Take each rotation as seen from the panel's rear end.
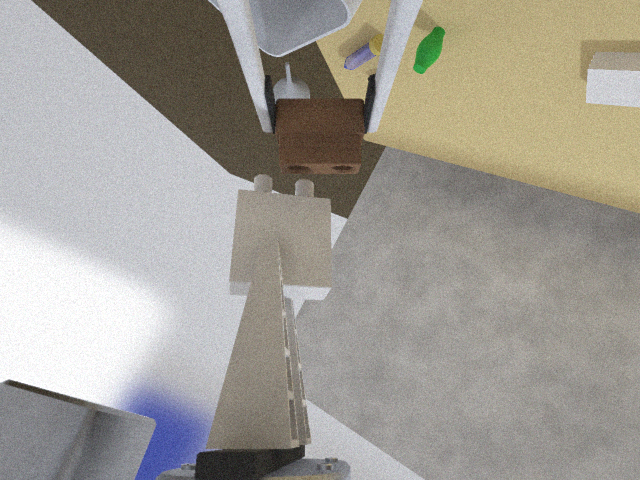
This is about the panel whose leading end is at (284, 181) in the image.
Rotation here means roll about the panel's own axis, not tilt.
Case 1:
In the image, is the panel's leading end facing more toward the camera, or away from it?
away

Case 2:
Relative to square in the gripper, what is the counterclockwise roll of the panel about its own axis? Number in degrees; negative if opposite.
-16
